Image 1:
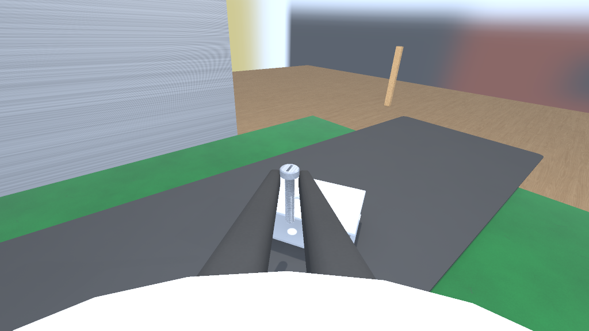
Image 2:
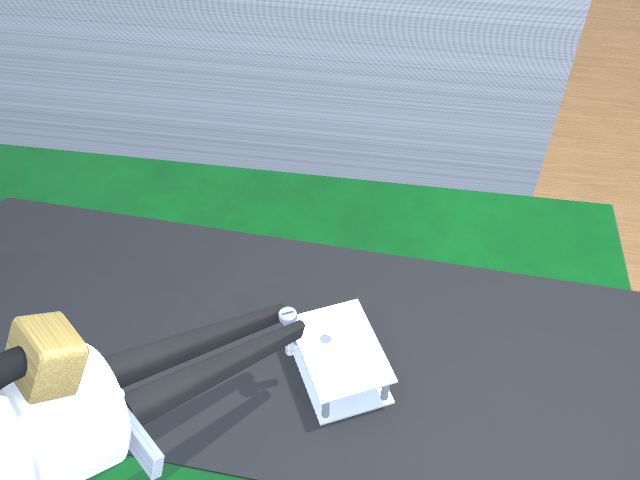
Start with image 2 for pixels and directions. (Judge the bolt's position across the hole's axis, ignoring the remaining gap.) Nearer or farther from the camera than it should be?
nearer
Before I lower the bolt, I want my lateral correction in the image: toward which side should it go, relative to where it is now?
The right.
